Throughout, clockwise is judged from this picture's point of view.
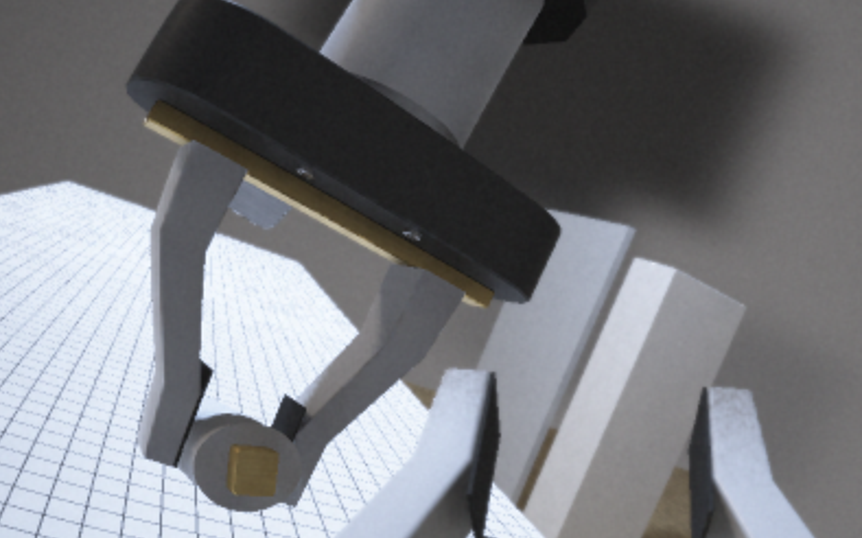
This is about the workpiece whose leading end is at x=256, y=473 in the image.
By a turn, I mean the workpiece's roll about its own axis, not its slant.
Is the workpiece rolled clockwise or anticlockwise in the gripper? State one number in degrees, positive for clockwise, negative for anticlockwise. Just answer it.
-14

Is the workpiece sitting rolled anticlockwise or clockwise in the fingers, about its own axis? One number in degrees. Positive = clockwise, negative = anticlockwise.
-14
